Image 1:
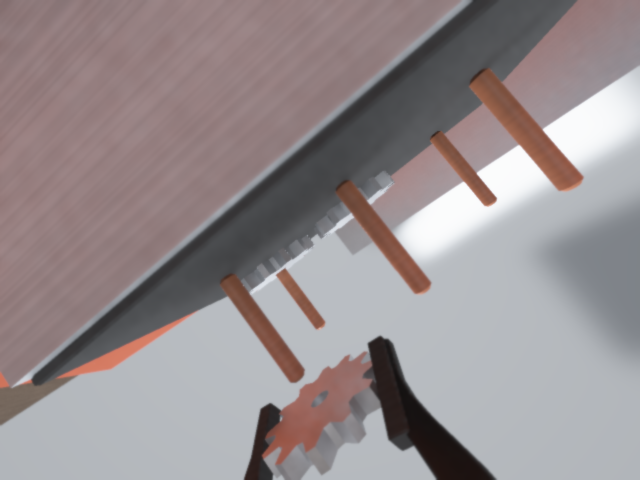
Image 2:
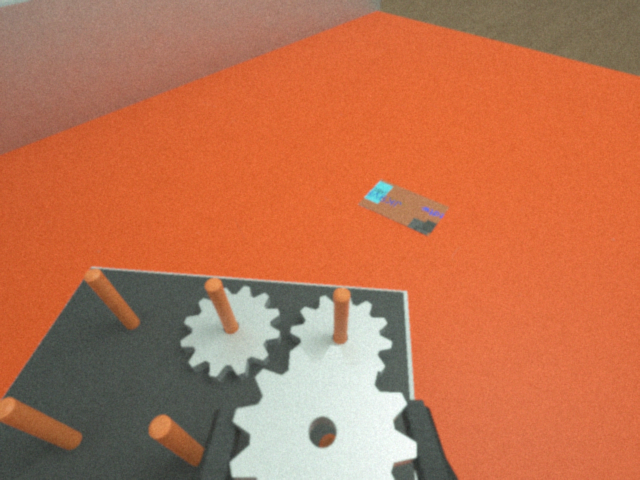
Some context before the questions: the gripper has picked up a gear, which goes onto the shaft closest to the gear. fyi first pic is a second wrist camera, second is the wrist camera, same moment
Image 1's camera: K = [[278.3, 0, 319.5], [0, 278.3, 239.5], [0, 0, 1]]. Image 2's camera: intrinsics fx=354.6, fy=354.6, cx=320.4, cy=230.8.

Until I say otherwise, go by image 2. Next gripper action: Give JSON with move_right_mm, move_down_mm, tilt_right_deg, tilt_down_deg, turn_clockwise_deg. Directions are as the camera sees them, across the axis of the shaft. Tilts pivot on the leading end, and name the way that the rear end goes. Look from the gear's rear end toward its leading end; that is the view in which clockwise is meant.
{"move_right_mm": 2.3, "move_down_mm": -0.3, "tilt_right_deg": -1, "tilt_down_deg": 0, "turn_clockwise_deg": 0}
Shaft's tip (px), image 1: (299, 378)
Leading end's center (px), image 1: (319, 398)
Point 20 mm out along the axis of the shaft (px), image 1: (330, 421)
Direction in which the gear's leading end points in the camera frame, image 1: [-0.60, -0.80, 0.07]
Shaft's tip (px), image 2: (330, 445)
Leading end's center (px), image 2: (322, 438)
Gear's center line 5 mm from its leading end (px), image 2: (322, 434)
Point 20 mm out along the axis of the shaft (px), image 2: (329, 429)
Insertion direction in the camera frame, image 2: [0.02, 0.68, 0.73]
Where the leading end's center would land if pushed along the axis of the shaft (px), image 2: (323, 446)
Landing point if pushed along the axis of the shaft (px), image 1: (303, 376)
